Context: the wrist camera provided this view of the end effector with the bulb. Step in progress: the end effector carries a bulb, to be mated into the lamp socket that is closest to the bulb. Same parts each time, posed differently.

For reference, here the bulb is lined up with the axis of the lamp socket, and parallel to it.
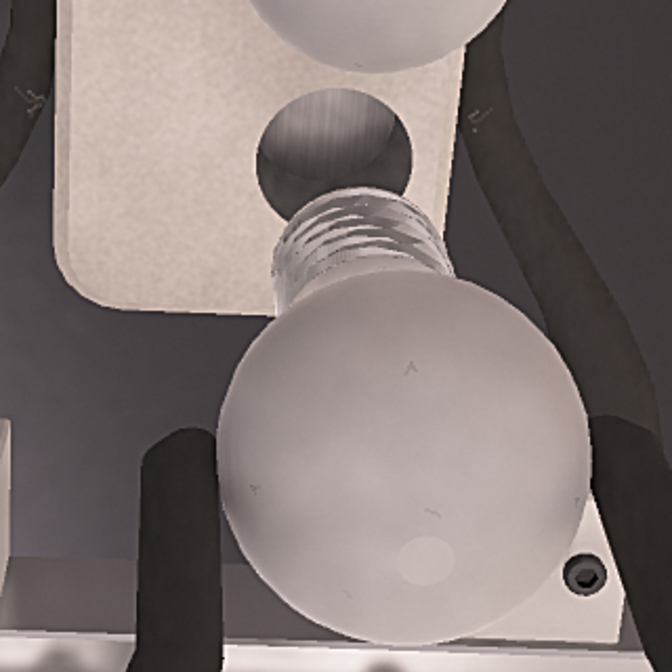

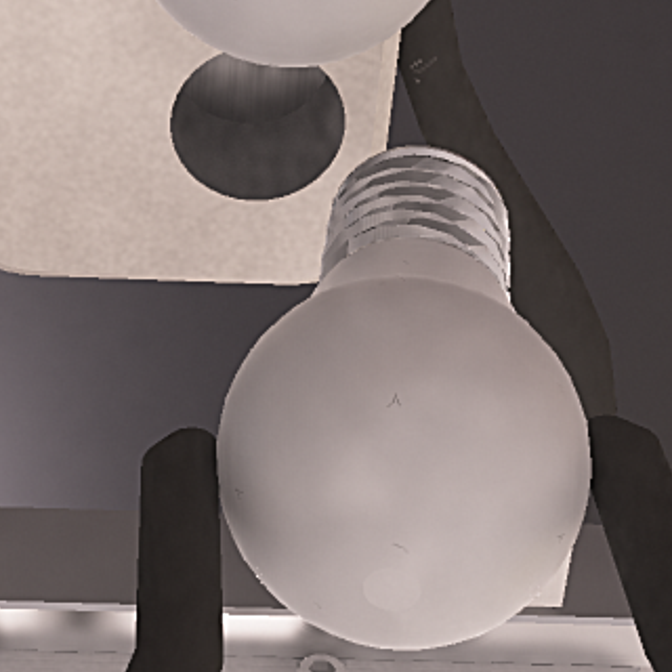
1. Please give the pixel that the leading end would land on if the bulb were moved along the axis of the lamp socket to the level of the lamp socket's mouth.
(402, 152)
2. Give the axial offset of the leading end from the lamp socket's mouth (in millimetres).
11 mm

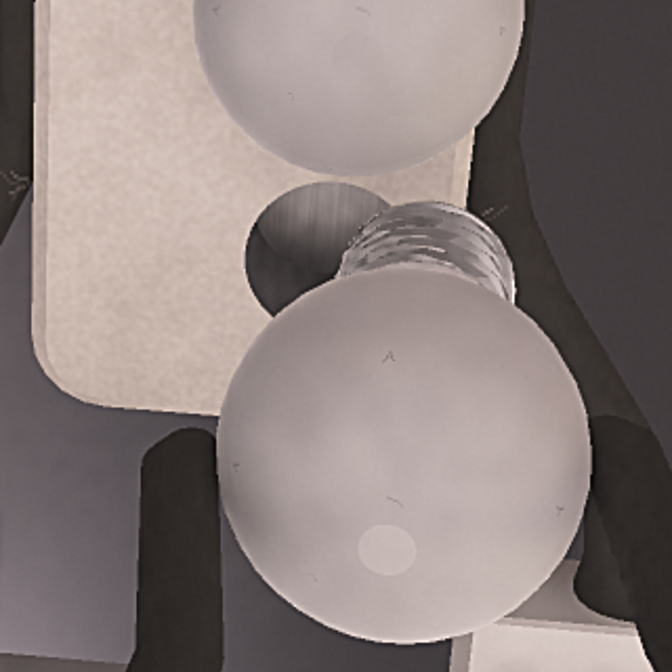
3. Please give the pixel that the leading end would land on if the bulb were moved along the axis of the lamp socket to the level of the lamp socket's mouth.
(421, 236)
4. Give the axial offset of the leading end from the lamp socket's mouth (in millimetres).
9 mm

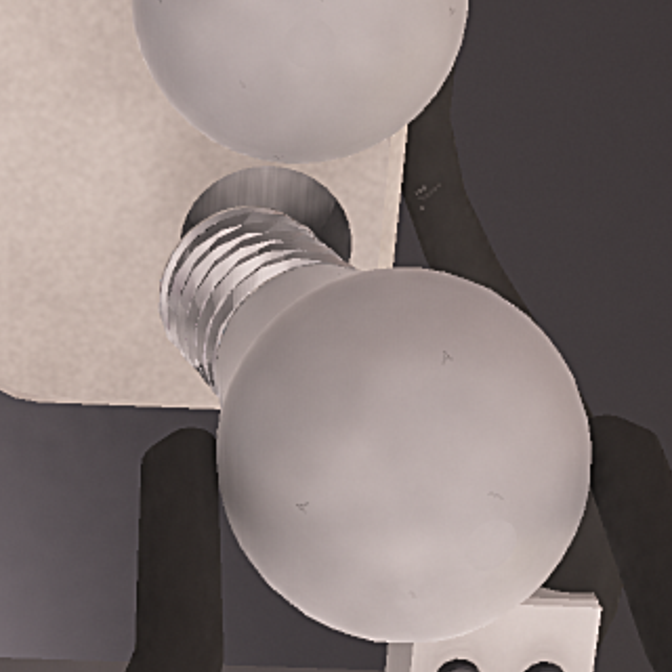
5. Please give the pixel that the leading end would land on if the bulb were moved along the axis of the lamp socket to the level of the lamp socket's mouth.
(236, 238)
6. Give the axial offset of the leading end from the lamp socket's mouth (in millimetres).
9 mm

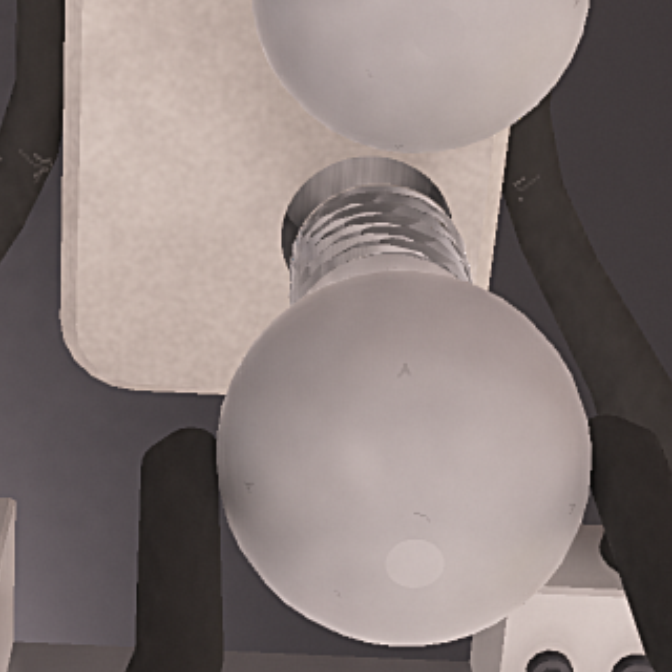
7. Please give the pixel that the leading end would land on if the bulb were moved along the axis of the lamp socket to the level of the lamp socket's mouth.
(368, 219)
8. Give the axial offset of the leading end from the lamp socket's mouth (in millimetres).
8 mm

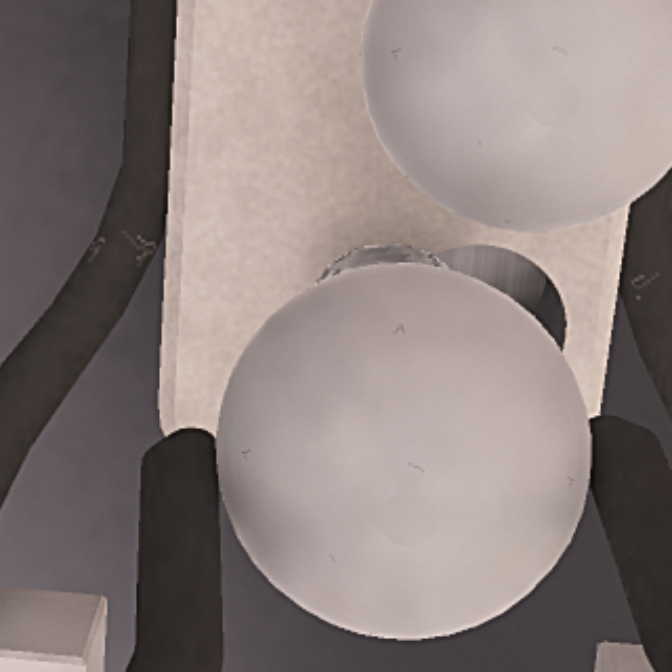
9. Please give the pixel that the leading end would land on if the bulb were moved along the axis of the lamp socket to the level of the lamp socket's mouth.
(386, 313)
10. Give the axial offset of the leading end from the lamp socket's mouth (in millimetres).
2 mm

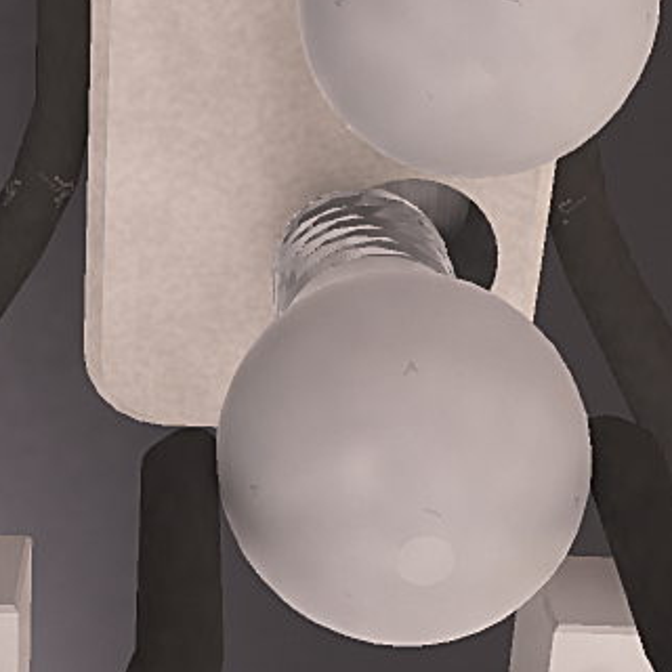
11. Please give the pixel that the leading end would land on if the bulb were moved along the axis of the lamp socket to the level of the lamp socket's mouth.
(356, 257)
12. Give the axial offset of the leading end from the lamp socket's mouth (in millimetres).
1 mm
